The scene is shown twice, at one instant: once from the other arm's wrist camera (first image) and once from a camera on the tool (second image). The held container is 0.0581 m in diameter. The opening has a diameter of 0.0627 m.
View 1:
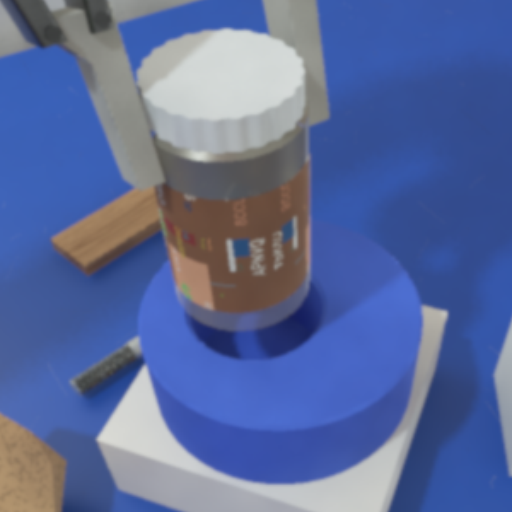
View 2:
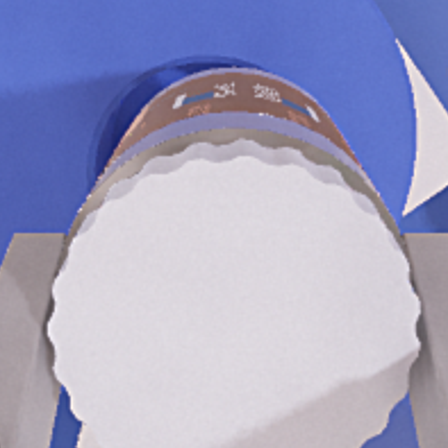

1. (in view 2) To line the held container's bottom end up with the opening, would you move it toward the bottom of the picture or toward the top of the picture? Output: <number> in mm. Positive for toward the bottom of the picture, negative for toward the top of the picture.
3.6
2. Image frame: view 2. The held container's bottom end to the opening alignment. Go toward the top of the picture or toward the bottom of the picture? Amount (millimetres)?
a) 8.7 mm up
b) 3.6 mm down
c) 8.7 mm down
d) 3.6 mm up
b
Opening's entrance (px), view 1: [255, 305]
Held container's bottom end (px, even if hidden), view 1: [243, 283]
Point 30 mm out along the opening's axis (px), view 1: [251, 257]
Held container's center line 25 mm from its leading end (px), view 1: [238, 240]
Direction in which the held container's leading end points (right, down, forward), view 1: [0.00, 0.60, 0.80]
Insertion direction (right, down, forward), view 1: [0.00, 0.60, 0.80]
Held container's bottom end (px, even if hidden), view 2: [233, 181]
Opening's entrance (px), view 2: [207, 176]
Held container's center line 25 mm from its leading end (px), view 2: [233, 207]
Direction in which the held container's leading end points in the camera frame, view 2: [0.00, -0.35, 0.94]
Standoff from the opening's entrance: 21.0 mm
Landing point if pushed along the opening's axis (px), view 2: [233, 163]
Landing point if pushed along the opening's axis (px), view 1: [246, 316]
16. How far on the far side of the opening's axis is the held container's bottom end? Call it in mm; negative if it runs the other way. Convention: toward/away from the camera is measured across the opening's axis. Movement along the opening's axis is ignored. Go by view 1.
-6.3
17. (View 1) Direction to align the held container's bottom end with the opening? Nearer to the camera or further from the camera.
Further
